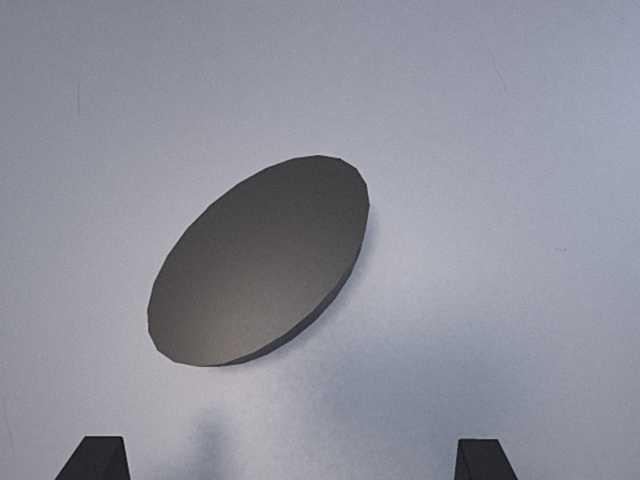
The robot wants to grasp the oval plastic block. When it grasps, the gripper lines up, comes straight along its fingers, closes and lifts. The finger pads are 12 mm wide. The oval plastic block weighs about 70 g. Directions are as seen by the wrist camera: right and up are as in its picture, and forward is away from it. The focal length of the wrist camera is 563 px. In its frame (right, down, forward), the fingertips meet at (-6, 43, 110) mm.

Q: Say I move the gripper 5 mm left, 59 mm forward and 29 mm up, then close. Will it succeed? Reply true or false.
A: false

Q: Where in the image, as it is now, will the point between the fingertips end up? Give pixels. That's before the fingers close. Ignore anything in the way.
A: (283, 288)
